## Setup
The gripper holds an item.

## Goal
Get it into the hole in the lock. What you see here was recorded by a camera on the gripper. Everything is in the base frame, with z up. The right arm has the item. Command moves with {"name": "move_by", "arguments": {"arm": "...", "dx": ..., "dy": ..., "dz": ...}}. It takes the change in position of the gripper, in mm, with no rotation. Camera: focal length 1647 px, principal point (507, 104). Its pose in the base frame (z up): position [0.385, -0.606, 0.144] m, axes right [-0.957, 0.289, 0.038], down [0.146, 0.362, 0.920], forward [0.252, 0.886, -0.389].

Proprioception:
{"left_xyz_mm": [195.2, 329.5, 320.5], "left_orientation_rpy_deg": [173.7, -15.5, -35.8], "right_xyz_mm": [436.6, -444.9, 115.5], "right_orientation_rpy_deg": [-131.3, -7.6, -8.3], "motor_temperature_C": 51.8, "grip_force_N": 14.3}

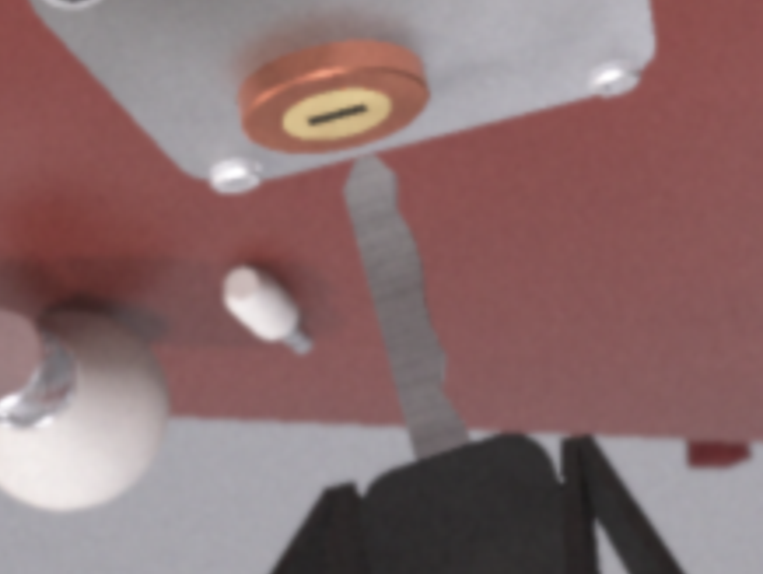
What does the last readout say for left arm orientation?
[173.7, -15.5, -35.8]

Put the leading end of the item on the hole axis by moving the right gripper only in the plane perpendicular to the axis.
{"name": "move_by", "arguments": {"arm": "right", "dx": 2.6, "dy": 1.2, "dz": 0.4}}
